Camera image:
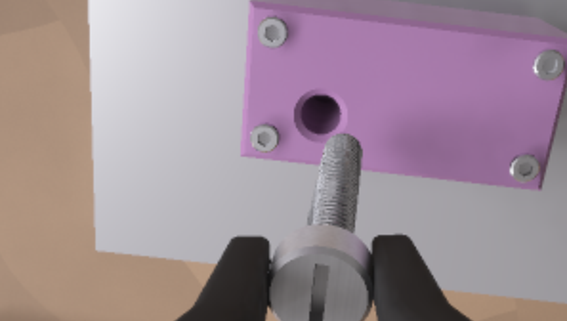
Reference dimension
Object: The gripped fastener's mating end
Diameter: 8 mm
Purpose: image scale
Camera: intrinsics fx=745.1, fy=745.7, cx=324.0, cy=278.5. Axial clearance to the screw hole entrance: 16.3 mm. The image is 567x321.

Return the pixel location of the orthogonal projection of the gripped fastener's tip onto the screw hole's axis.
[317, 135]
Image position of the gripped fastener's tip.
[343, 150]
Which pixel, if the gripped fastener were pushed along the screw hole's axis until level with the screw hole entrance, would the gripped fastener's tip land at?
[344, 130]
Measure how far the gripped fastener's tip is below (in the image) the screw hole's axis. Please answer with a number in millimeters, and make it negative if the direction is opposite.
3
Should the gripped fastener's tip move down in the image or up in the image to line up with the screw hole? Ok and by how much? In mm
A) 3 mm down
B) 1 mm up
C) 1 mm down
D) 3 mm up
D
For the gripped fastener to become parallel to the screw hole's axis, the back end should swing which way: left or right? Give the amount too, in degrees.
3 degrees right
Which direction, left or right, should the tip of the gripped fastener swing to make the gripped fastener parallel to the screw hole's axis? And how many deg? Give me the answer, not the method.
3 degrees left
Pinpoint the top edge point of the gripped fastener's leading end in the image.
[343, 132]
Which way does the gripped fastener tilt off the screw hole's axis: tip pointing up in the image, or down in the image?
Up
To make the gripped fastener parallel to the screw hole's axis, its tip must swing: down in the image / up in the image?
Down
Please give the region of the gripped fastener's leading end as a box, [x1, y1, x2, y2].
[324, 132, 362, 168]
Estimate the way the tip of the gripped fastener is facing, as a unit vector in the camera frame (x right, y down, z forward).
[0.08, -0.51, 0.86]
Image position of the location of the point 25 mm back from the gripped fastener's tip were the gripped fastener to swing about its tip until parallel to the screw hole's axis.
[341, 191]
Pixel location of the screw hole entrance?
[320, 116]
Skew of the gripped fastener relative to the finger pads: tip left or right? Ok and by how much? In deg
5 degrees right
